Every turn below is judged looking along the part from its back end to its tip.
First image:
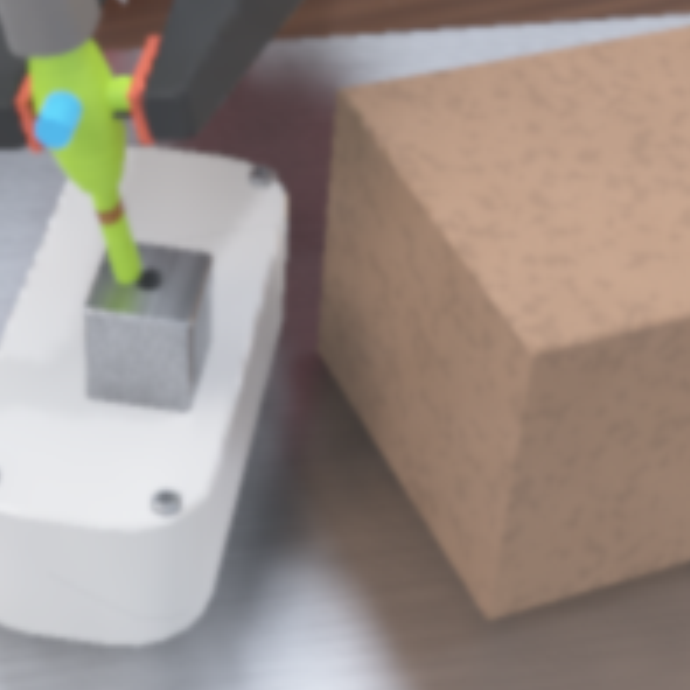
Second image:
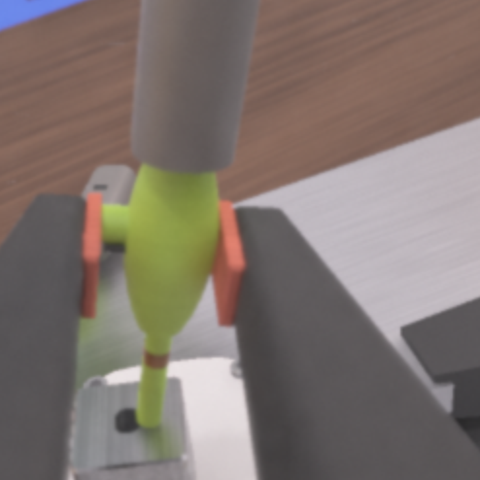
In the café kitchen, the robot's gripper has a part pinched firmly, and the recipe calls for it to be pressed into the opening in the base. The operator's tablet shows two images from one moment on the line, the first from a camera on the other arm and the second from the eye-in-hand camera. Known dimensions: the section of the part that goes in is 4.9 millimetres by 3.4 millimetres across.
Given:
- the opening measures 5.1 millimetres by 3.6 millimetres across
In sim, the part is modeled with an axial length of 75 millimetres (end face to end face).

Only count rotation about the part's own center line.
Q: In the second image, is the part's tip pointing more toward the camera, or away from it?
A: Away

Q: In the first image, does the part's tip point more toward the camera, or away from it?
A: Away
